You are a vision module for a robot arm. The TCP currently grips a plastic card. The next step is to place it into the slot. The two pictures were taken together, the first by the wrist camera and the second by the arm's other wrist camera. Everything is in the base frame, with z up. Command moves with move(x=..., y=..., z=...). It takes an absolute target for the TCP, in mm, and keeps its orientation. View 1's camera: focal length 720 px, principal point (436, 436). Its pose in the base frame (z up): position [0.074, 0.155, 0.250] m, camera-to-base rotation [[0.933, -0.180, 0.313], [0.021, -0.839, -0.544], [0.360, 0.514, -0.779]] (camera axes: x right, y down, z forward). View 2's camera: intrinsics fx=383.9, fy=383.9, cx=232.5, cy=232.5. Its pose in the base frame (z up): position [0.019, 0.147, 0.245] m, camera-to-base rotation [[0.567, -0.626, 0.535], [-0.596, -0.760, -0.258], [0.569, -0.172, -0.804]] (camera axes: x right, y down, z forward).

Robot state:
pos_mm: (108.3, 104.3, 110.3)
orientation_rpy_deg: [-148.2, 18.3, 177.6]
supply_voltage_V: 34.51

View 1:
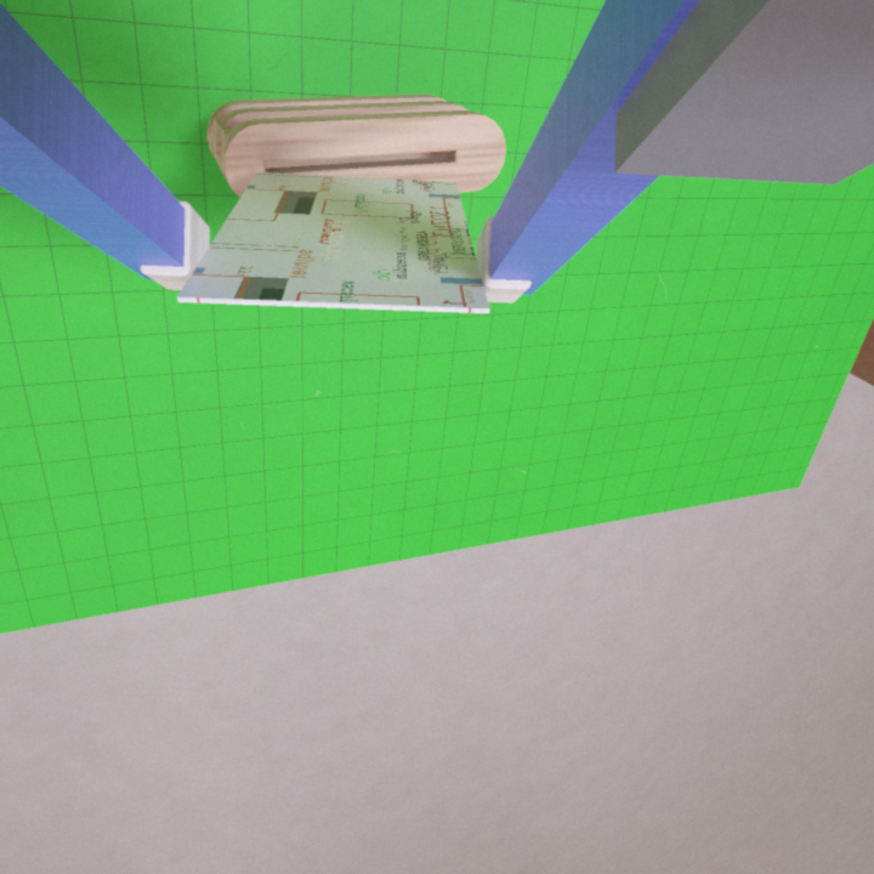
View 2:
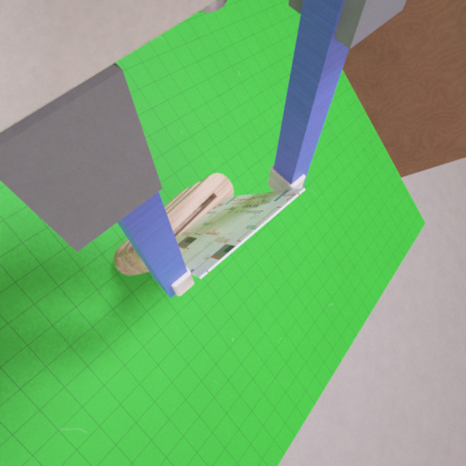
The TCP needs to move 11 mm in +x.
move(x=119.3, y=104.3, z=110.3)

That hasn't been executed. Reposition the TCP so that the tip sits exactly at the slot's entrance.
move(x=113.5, y=106.2, z=100.2)
